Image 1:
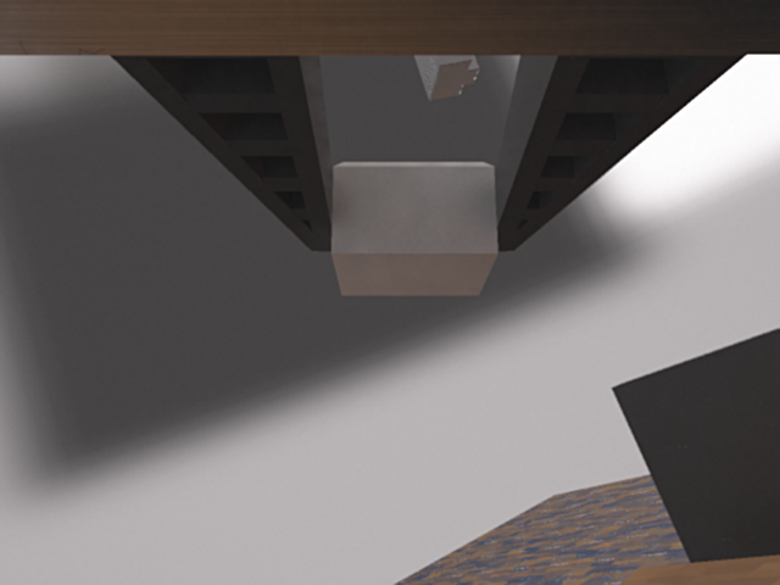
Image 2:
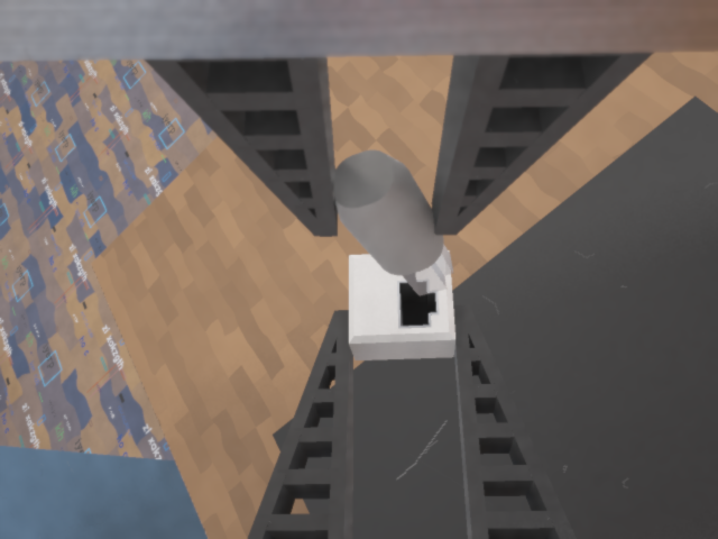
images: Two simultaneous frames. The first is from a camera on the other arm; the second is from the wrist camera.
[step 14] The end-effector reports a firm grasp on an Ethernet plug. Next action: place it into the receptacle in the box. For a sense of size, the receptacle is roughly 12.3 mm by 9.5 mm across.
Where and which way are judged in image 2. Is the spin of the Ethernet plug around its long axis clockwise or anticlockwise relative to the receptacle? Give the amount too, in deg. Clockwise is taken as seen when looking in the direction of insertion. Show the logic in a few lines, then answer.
Across its tip, its midline runs from (411, 274) to (447, 265)
Matched to the receptacle, that would run from (411, 273) to (447, 267)
So it's rolled about 6° anticlockwise
Answer: 6° anticlockwise

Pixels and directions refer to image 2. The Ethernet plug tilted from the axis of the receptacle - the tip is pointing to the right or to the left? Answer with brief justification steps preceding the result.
Tip at (429, 270)
30 mm back along its center line: (386, 211)
If it were straight, that would be at (428, 205)
The difference has a component of 42.8 px to the left
At about 5.28 px/mm, that's 42.8 / 5.28 = 8.1 mm
Its tail end leans asin(8.1 / 30) = 16° that way, so its tip points to the right
Answer: right

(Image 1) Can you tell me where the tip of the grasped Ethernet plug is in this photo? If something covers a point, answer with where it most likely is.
(450, 81)

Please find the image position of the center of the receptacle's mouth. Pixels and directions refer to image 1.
(431, 182)

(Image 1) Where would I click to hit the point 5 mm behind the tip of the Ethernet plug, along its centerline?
(442, 60)

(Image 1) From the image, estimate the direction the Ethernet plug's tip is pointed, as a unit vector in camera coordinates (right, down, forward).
[0.27, 0.93, -0.26]

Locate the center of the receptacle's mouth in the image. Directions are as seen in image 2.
(413, 303)

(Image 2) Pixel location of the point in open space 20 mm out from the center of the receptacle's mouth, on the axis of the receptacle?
(411, 272)

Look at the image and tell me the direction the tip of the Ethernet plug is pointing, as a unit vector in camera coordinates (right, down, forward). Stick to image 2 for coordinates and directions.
[0.37, 0.38, 0.85]

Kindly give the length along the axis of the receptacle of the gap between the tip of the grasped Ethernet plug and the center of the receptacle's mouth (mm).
21.3

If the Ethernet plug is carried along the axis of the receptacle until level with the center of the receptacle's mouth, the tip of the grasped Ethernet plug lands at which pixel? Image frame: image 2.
(429, 303)

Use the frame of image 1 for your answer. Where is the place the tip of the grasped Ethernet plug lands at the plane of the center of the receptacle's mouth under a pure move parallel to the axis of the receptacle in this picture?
(453, 181)
